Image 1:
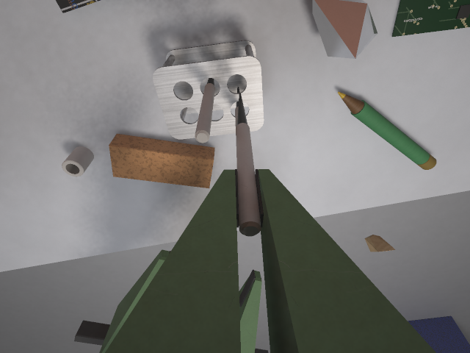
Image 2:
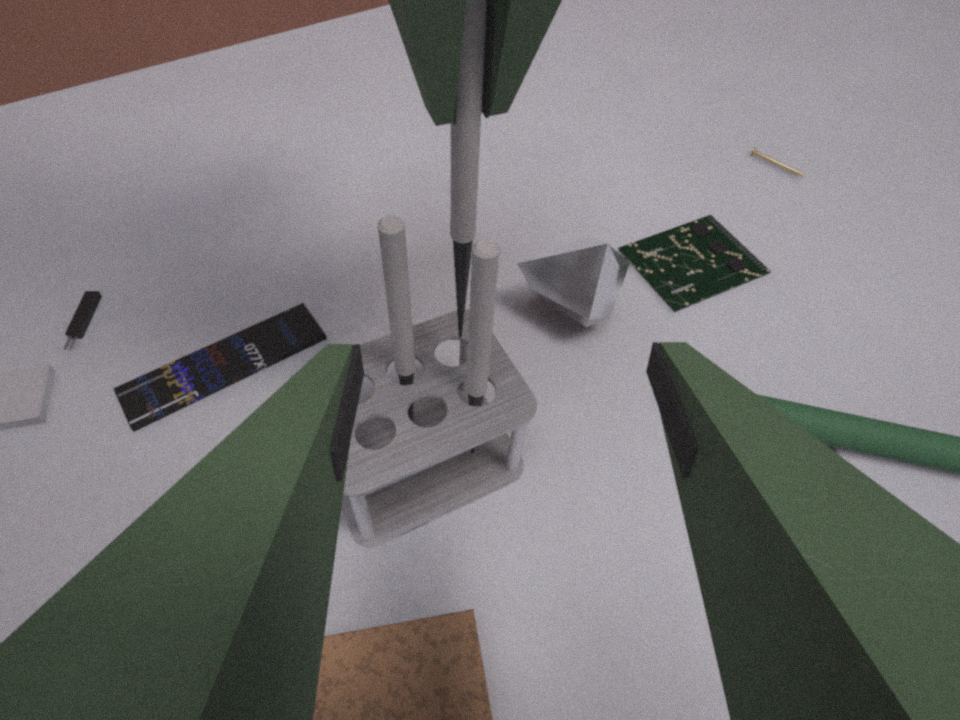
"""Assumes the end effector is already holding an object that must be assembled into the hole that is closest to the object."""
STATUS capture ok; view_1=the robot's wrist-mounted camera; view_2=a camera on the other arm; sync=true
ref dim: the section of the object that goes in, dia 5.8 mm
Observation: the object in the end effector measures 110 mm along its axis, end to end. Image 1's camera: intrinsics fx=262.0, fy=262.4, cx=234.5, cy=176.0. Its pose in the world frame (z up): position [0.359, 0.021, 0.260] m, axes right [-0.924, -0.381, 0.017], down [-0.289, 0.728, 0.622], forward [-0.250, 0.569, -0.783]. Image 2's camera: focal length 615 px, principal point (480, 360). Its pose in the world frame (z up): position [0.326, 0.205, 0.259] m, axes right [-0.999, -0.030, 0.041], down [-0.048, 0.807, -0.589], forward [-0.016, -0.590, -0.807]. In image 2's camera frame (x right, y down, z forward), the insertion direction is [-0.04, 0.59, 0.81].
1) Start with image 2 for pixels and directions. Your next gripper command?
It's lined up and straight, so guide it straight in.
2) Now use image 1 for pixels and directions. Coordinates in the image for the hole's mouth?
(236, 84)
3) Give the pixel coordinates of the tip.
(240, 93)
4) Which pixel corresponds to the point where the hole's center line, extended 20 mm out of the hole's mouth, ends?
(237, 96)
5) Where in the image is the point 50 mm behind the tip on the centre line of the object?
(243, 133)
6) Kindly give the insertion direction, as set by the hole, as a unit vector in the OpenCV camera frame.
[-0.02, -0.62, 0.78]
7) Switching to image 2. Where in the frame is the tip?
(460, 336)
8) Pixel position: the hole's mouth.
(453, 351)
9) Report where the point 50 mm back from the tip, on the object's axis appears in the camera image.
(463, 222)
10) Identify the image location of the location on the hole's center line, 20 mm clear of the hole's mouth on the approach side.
(453, 314)
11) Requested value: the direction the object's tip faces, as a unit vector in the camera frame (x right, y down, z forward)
[-0.04, 0.58, 0.81]
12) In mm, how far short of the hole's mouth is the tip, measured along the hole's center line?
10.6 mm
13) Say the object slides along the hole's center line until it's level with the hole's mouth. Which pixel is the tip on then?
(459, 354)
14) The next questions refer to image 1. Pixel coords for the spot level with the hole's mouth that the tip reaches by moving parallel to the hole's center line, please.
(239, 87)
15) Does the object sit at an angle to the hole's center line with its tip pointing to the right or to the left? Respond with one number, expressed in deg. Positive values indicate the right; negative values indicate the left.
0.3
